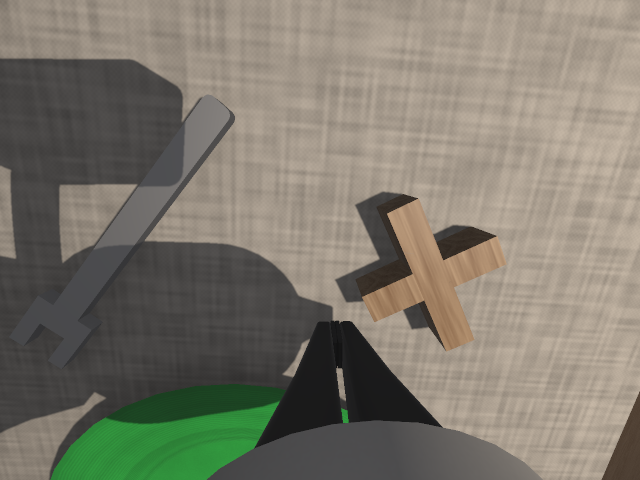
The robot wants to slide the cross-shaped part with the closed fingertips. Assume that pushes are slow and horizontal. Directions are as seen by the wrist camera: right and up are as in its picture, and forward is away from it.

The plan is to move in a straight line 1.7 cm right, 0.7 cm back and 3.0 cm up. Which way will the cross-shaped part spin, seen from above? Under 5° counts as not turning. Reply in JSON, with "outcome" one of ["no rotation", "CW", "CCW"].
{"outcome": "CW"}

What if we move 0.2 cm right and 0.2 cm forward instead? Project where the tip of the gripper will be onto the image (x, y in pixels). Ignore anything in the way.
(337, 331)
